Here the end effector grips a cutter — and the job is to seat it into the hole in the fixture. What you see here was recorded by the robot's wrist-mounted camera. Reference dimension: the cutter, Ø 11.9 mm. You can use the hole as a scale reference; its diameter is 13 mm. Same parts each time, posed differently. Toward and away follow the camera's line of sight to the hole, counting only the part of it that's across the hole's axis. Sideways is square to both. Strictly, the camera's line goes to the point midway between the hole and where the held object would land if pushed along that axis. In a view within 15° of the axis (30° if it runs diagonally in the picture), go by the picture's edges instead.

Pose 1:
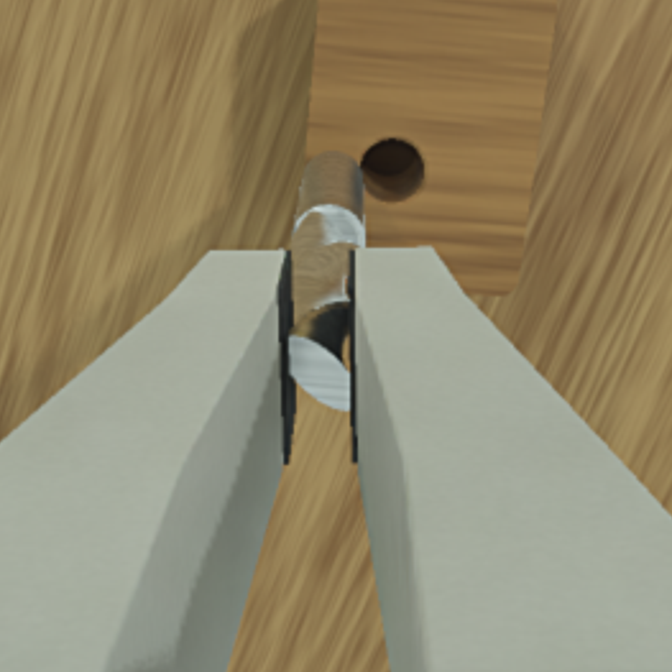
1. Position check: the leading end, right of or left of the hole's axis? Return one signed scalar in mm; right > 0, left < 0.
-11.7
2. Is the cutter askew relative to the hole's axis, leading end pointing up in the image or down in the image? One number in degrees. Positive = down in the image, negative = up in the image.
0
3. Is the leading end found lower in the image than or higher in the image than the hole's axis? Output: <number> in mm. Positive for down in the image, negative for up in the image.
1.1
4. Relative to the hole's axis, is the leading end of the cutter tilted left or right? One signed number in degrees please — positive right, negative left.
0
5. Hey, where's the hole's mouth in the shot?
(392, 171)

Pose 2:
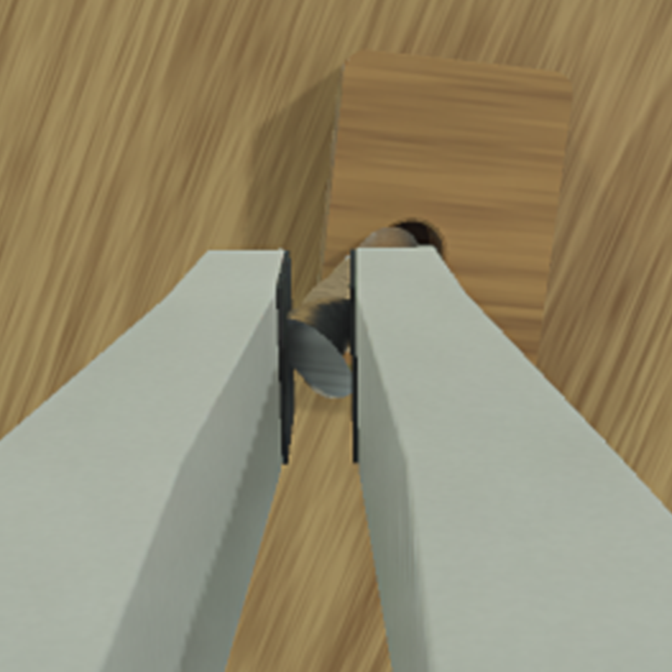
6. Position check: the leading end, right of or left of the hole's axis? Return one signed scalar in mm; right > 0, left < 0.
-4.3
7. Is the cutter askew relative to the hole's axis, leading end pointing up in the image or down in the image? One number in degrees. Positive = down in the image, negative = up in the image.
0
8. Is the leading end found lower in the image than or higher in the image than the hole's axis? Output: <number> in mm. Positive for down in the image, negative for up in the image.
0.3
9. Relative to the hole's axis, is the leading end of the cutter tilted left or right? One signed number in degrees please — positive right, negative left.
9
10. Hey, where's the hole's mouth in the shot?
(411, 253)

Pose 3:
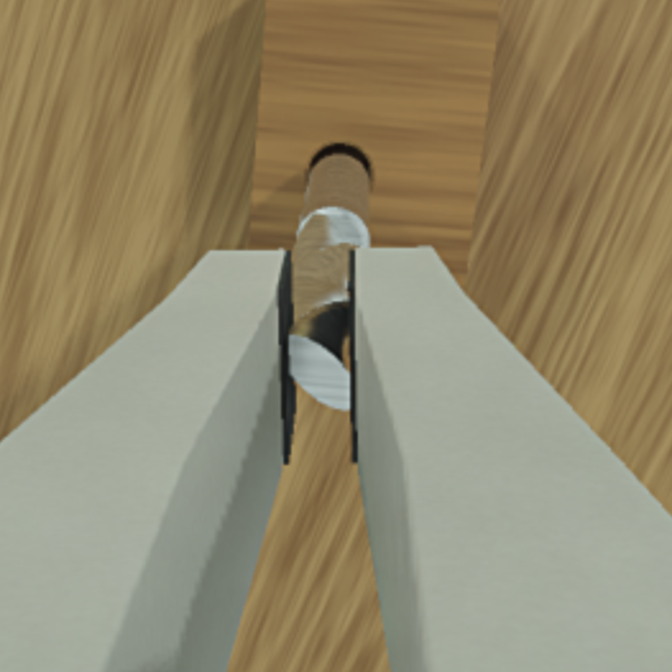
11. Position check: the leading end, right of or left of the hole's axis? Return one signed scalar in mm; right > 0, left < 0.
0.1
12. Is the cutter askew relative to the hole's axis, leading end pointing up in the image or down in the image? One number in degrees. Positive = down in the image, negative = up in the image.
0
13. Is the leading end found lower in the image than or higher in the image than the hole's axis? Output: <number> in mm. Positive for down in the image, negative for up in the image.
0.1
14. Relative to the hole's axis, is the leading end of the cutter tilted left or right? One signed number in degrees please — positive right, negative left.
0
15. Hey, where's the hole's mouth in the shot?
(339, 175)

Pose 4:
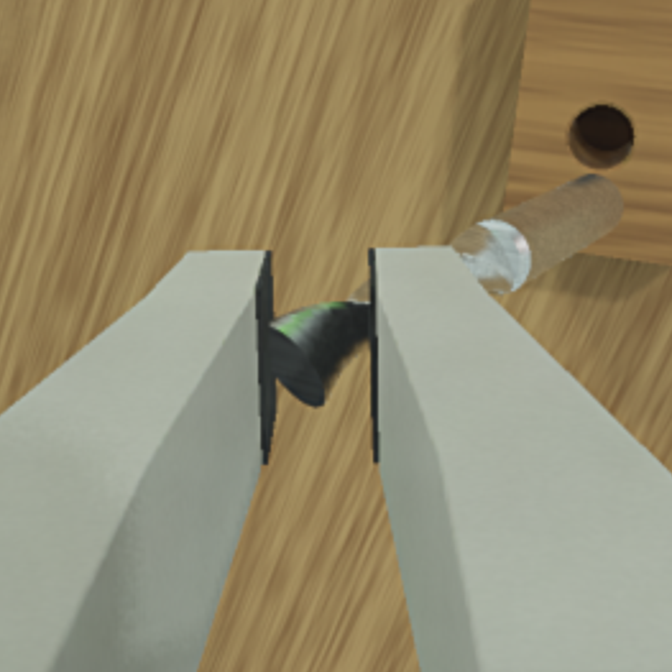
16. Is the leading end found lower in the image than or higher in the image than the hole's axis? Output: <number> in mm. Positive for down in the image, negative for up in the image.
10.0
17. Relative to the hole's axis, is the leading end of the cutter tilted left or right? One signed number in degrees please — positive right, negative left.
15
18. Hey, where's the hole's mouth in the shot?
(600, 138)

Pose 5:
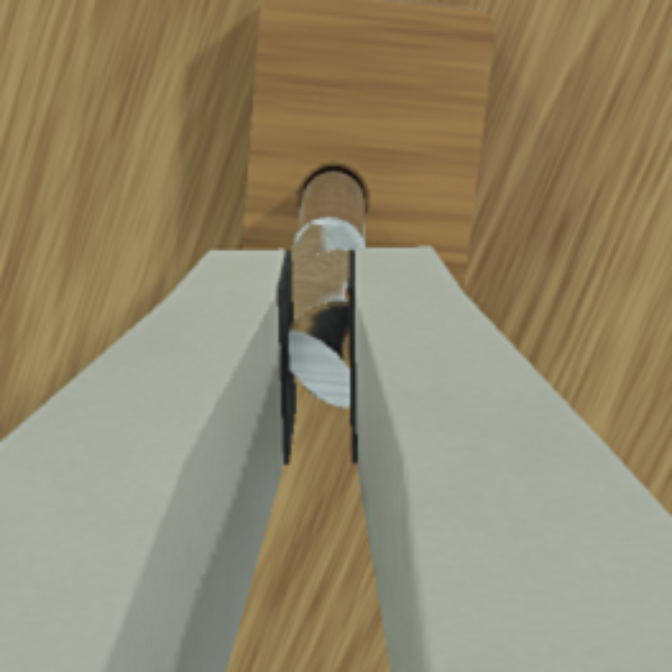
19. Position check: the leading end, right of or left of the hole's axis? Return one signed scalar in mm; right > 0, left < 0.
0.0
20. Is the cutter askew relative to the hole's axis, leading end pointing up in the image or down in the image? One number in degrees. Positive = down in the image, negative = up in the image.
0
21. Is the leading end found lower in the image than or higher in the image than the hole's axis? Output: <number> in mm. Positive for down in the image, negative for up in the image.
0.0
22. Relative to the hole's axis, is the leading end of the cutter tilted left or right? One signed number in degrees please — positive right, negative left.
0
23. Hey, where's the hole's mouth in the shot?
(333, 198)

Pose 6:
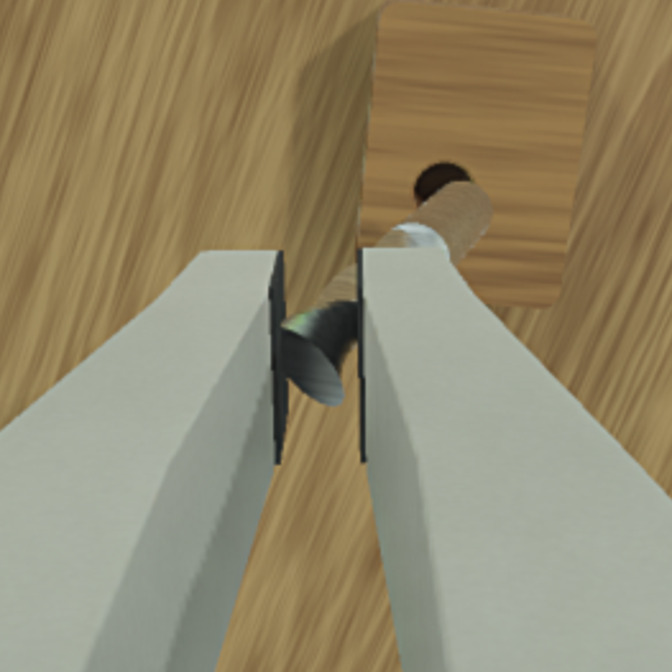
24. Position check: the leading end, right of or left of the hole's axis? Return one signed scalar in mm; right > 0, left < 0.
1.9
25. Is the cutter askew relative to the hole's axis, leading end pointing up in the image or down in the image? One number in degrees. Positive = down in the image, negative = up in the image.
1
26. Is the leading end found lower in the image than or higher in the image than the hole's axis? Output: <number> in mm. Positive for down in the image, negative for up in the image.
-1.2
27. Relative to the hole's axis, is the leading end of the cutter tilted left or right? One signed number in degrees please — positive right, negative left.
14
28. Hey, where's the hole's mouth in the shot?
(443, 192)

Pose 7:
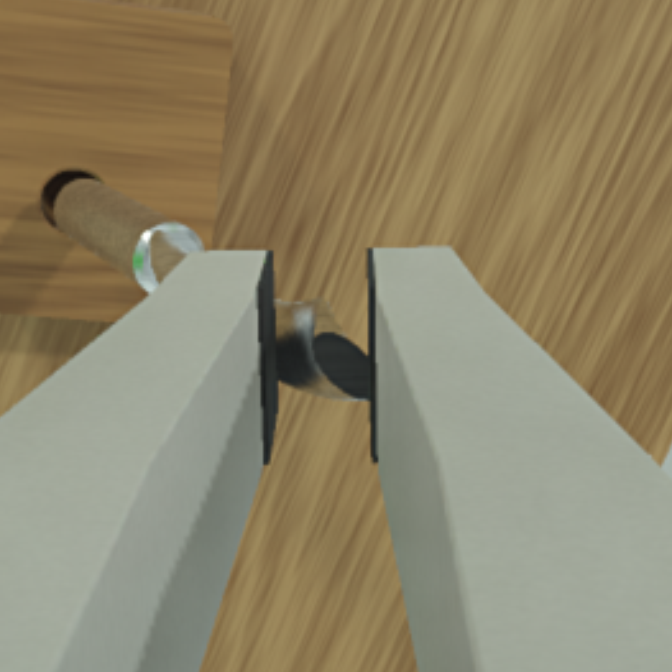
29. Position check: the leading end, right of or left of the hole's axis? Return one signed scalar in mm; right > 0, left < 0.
1.7
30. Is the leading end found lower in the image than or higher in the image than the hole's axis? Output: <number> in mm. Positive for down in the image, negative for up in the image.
-0.6
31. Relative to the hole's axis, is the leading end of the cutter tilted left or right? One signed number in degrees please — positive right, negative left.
-15
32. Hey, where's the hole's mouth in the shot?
(74, 202)

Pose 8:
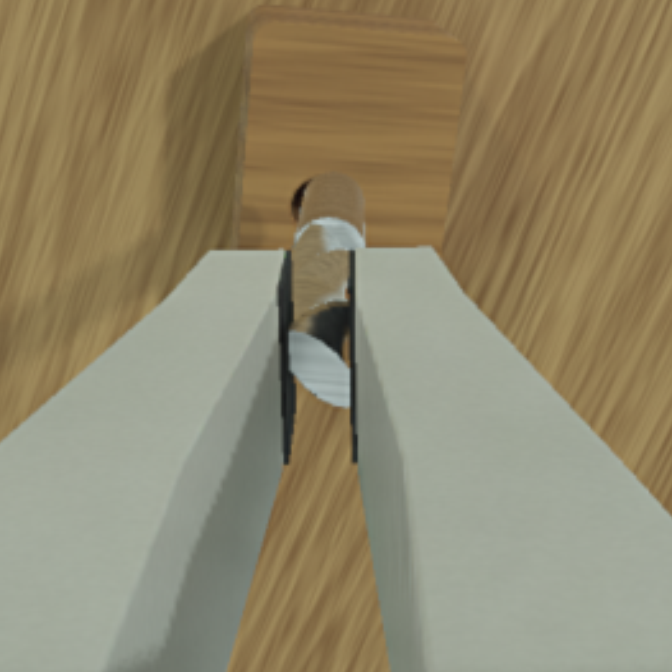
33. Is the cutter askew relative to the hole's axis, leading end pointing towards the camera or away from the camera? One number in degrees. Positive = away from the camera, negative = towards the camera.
7
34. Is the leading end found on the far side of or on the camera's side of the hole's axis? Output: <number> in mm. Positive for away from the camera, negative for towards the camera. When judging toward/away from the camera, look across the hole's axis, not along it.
-8.2
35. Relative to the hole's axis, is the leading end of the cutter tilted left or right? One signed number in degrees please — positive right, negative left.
5
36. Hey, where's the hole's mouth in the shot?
(321, 207)
